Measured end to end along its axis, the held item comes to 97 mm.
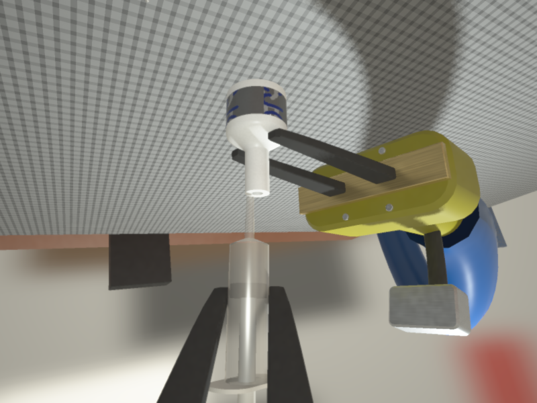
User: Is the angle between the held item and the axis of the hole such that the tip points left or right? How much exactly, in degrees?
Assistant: Right, 1°

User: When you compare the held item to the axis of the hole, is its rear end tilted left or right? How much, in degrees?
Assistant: Left, 1°

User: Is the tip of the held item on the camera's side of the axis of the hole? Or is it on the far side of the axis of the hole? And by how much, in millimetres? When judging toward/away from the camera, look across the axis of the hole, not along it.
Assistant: Far side, 2.2 mm

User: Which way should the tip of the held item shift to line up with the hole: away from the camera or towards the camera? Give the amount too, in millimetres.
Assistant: Towards, 2.2 mm

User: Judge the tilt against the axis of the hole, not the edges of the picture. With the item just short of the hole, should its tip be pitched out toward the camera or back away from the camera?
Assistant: Out toward the camera

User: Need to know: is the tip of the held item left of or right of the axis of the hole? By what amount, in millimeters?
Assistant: Left, 3.4 mm

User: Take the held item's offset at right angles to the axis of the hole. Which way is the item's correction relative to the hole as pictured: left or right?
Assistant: Right
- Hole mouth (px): (257, 193)
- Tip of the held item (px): (250, 196)
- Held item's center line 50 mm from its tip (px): (248, 303)
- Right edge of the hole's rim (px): (263, 193)
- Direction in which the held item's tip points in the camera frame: [0.00, -0.95, 0.31]
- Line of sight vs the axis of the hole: 72°
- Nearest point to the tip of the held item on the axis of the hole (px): (257, 195)
